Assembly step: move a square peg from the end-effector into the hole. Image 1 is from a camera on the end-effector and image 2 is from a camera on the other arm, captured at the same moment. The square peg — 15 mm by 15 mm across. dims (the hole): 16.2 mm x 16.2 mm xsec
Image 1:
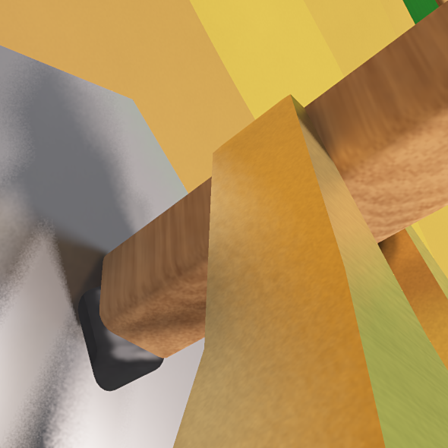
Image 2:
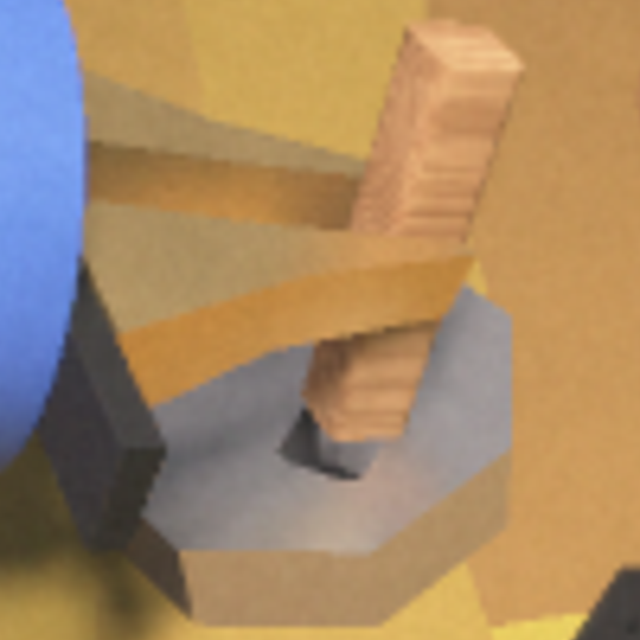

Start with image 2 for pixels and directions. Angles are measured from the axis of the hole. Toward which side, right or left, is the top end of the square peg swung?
right

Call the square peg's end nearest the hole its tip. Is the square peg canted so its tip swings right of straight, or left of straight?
Left

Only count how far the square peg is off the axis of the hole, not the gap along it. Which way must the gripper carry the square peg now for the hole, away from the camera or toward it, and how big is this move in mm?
Toward the camera, 2.5 mm.

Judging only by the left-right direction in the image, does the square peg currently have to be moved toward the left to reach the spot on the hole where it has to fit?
Yes

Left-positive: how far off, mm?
-3.2 mm

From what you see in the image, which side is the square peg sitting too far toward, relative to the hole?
The right

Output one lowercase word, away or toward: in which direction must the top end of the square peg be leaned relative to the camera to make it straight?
toward

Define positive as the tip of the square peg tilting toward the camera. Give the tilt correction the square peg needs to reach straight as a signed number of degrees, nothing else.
-12
